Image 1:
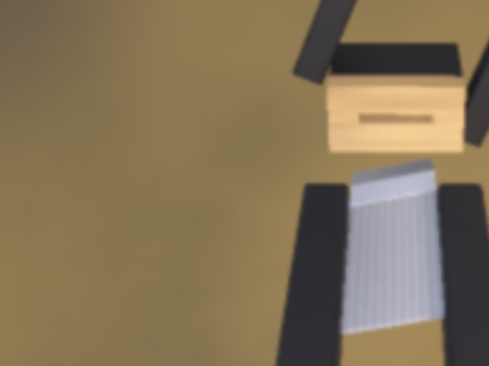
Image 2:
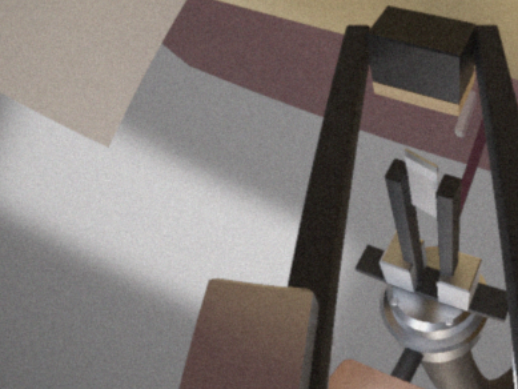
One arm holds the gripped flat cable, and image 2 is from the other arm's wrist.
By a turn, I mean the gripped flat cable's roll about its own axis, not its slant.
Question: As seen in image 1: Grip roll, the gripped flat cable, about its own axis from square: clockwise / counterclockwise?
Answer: Counterclockwise
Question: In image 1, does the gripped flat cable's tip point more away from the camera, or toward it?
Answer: Away
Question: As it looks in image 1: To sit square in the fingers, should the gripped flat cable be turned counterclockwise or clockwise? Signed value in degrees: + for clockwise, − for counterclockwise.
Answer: 13
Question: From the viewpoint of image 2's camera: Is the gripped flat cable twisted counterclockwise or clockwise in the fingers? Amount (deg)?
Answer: 13° clockwise
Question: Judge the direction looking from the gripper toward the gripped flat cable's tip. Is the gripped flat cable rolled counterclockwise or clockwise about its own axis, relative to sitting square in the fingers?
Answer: Counterclockwise
